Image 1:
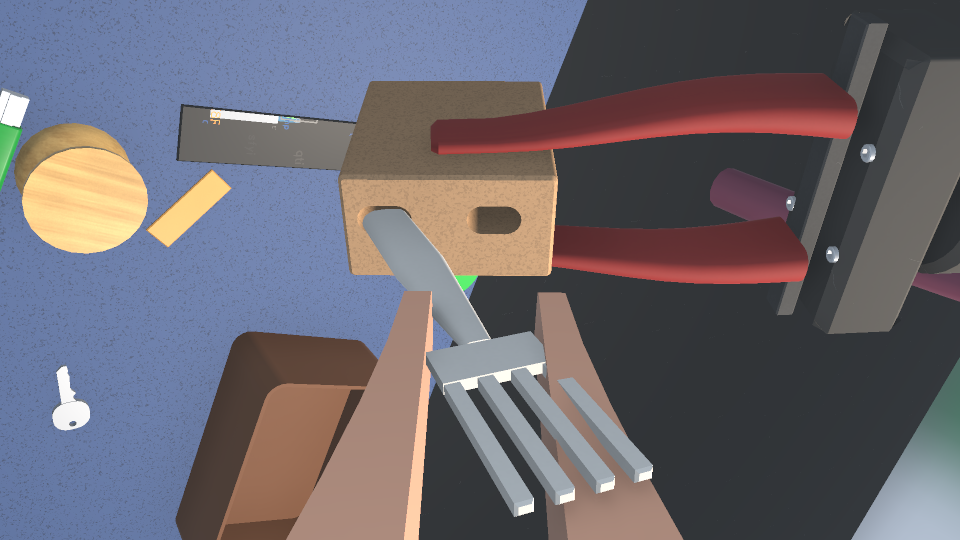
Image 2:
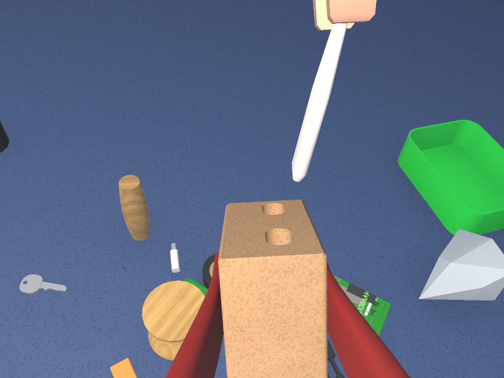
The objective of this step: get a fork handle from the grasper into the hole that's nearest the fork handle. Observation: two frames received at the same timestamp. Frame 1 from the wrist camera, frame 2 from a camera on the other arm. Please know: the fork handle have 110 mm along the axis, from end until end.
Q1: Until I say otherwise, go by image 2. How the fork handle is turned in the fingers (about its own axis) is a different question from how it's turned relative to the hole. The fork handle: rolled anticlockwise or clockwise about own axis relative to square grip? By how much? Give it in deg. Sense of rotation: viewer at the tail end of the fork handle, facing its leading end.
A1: anticlockwise, 2°

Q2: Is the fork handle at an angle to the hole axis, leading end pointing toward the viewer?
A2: no

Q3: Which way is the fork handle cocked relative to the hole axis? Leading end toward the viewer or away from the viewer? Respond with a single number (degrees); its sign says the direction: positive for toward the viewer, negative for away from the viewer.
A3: -20

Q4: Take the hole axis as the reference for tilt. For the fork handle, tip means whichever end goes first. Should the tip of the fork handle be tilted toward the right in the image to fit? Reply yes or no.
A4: yes

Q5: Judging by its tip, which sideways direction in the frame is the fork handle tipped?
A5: Left
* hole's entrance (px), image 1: [384, 219]
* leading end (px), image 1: [381, 215]
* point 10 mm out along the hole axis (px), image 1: [380, 240]
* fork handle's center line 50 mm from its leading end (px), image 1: [440, 295]
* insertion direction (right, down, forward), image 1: [0.01, -0.59, 0.81]
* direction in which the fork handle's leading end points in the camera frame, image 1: [-0.34, -0.36, 0.87]
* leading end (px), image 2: [296, 176]
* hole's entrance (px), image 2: [273, 208]
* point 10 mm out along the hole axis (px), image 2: [272, 184]
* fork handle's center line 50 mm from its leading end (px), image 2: [332, 50]
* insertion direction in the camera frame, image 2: [0.05, 0.96, 0.26]
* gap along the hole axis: 13 mm
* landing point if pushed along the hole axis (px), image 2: [297, 208]
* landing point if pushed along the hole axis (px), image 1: [387, 189]
